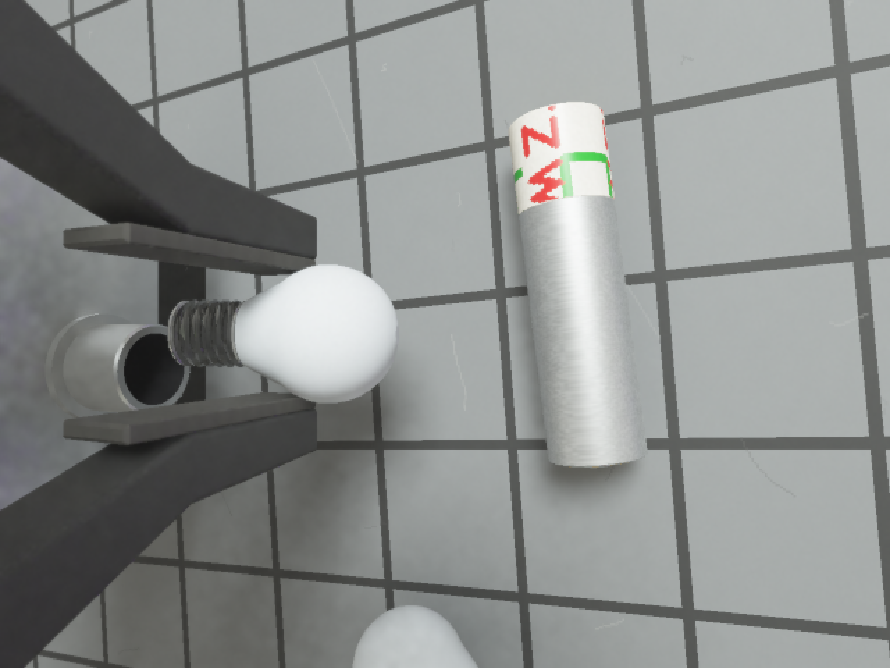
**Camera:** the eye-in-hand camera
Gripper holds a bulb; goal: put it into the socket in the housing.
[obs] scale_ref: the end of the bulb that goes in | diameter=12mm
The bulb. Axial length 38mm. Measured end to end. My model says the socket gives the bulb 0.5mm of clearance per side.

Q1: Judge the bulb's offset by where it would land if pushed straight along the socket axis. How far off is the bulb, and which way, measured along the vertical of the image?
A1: 6.5 mm toward the top
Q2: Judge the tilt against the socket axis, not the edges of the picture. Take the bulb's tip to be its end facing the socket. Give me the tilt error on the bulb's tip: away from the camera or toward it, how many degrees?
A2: Toward the camera, 17.3°
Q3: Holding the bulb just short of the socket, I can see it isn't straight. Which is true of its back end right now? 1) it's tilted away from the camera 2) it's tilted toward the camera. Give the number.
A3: 1
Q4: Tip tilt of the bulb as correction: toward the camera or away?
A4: As correction, the tip should be tilted 17.3° away from the camera.
